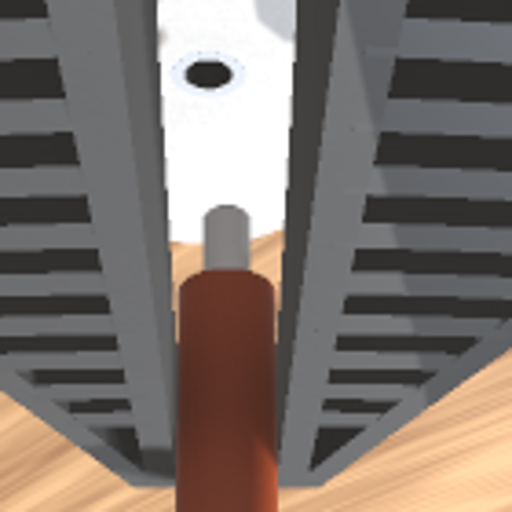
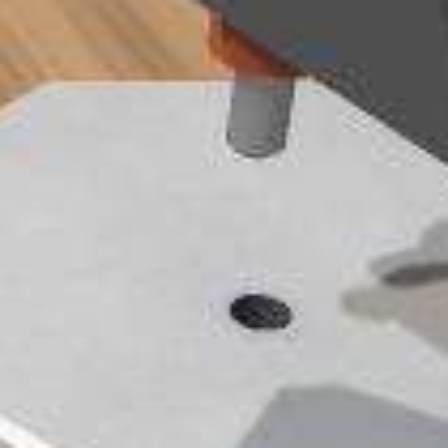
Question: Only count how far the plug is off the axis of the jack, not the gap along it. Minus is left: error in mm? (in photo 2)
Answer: -3 mm

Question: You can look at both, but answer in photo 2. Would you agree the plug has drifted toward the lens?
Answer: Yes
